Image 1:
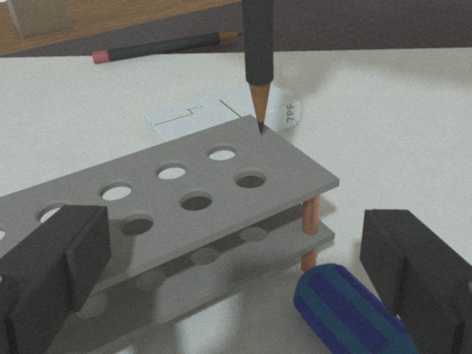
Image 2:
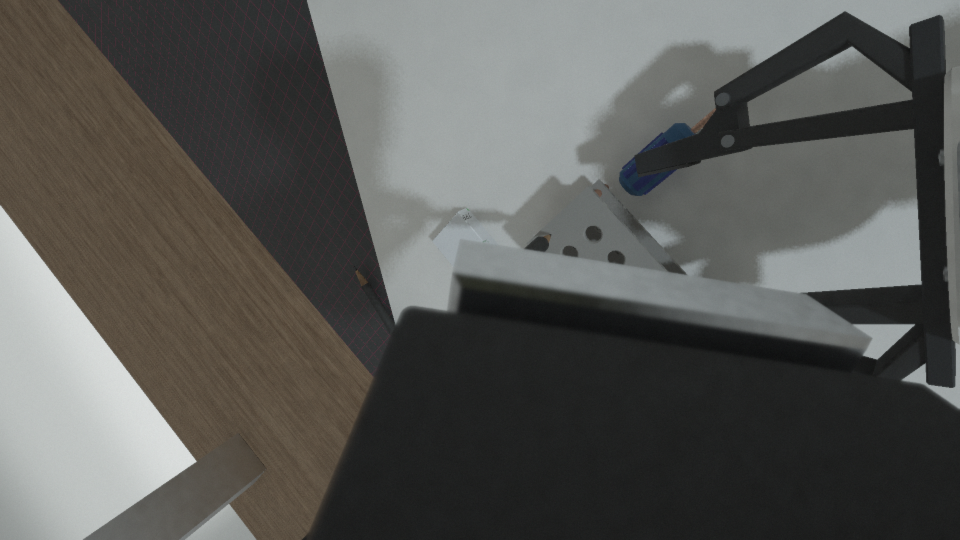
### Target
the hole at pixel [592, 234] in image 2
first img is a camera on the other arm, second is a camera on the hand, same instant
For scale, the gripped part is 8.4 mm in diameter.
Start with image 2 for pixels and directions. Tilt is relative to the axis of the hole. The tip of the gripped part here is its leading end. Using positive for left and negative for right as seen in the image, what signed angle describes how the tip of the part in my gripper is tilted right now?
6°
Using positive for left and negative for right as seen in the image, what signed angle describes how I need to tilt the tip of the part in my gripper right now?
-6°
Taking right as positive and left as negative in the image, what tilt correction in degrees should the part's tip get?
6°
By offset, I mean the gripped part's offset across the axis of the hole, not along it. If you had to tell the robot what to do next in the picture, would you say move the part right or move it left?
I'd say move it right.
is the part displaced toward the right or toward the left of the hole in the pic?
toward the left
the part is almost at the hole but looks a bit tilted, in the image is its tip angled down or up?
its tip is angled down.
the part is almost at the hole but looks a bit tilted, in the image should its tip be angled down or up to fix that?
its tip should be angled up.
